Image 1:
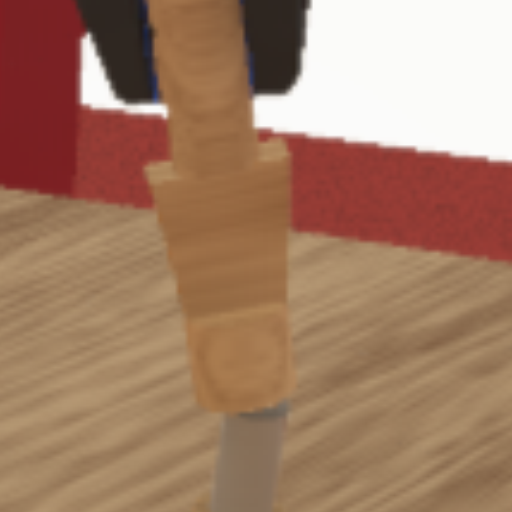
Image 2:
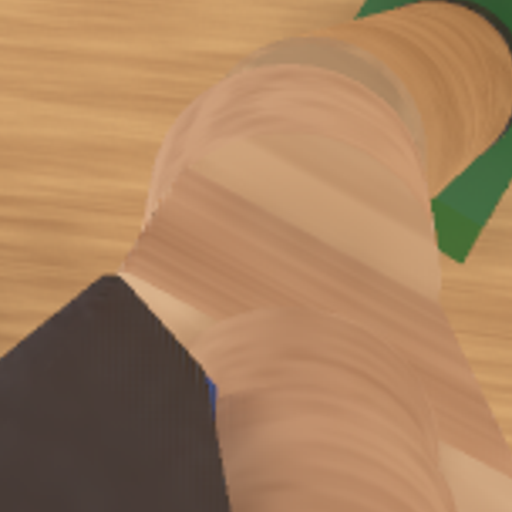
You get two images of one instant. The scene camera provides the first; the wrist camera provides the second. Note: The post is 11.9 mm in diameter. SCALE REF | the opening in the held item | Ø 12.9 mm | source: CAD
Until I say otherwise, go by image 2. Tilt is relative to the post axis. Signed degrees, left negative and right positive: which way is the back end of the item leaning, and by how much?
+9.2°
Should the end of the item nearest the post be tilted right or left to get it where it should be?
right
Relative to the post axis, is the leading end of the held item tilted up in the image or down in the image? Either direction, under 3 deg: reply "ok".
up
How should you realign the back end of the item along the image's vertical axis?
Tilt it up
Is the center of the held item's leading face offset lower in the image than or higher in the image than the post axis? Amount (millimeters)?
lower, 0.7 mm
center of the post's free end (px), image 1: (257, 403)
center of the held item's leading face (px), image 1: (245, 390)
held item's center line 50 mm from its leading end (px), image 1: (212, 128)
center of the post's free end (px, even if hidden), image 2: (257, 181)
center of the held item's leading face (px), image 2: (288, 197)
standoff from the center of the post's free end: 3.1 mm
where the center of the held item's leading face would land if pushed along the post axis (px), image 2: (296, 192)
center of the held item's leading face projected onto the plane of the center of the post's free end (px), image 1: (243, 405)
